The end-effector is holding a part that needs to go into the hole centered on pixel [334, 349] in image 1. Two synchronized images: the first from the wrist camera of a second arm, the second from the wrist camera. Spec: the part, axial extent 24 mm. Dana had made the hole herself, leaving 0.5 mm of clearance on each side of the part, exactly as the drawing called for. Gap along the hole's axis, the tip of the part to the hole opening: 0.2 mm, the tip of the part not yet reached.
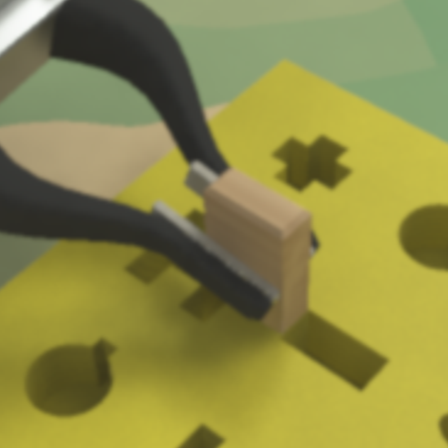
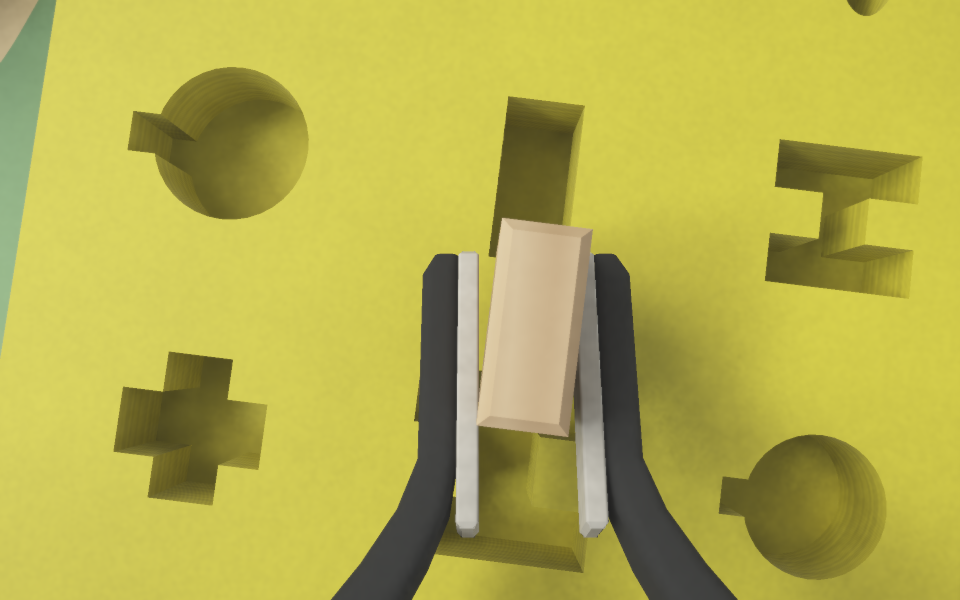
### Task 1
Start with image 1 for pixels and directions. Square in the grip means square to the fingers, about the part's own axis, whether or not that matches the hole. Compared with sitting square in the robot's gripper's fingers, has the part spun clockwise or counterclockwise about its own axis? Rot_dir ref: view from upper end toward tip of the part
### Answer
clockwise
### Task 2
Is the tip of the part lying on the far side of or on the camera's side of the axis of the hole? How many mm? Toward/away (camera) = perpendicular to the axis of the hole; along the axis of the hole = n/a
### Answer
far side, 9.0 mm
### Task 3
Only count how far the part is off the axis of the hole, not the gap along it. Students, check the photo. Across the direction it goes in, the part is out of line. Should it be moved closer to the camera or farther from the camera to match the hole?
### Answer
Closer
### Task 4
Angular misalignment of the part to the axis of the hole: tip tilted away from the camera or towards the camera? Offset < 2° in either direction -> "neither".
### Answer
neither
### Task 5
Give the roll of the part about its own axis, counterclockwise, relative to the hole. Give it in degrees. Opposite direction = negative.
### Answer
0.0
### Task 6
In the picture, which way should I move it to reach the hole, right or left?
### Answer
right
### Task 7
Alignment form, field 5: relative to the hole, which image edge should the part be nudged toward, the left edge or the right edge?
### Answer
Right edge
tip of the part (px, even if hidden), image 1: (258, 301)
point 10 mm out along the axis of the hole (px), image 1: (337, 309)
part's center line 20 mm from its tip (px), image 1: (257, 216)
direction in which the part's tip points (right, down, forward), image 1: [0.02, 0.58, 0.81]
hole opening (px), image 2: (536, 180)
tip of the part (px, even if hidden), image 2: (520, 334)
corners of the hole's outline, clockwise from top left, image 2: (508, 96), (585, 105), (565, 266), (488, 256)
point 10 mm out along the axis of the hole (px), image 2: (544, 158)
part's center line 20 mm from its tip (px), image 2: (532, 327)
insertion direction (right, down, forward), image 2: [0.00, 0.06, 1.00]
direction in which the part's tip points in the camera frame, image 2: [0.00, 0.06, 1.00]
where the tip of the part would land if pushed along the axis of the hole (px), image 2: (520, 334)
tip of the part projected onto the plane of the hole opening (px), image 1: (258, 302)
